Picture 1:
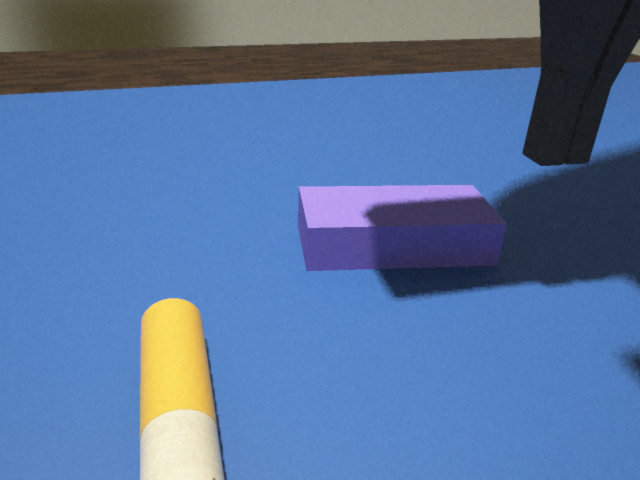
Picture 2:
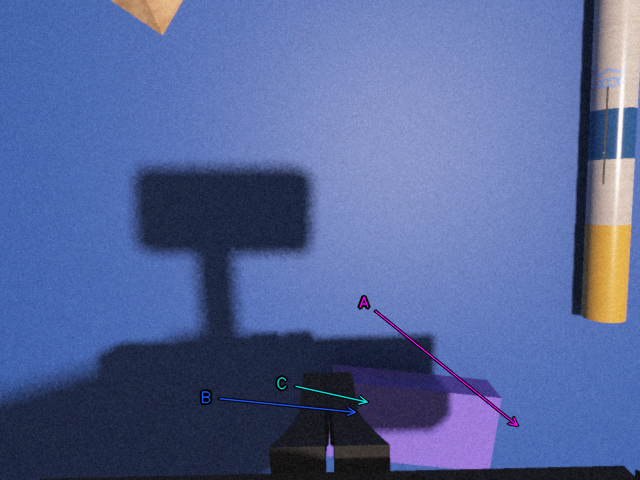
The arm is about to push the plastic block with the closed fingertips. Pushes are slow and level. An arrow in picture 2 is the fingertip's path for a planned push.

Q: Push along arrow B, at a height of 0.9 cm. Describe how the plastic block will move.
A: It slides along with almost no turn.
